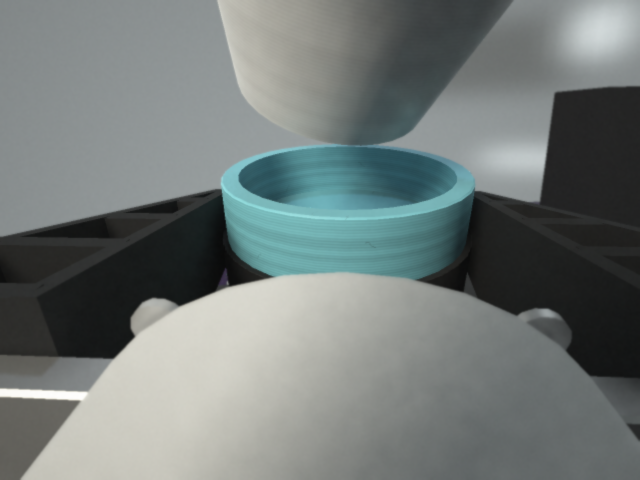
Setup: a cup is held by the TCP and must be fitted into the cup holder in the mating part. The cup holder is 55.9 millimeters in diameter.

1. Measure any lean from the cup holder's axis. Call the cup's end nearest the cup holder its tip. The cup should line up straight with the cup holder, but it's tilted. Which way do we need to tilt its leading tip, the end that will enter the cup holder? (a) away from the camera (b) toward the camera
b
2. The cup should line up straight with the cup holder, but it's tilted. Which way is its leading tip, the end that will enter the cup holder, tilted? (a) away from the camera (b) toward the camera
a
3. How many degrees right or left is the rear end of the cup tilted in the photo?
11.8° right.
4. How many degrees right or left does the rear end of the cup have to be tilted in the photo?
11.8° left.
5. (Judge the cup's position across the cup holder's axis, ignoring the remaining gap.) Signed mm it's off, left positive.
4 mm
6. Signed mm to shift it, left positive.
-4 mm
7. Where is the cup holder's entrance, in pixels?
(345, 170)
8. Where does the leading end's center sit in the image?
(332, 85)
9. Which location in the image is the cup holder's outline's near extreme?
(347, 209)
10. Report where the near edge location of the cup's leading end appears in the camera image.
(320, 141)
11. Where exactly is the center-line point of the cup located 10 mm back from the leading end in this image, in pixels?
(341, 44)
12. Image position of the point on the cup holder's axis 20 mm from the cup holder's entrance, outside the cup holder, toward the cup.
(347, 89)
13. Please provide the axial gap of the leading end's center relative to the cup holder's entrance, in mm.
21
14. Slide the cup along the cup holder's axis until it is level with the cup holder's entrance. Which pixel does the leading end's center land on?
(332, 170)
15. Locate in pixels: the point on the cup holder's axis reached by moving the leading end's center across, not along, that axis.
(347, 85)
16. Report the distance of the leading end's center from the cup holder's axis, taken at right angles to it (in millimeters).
4
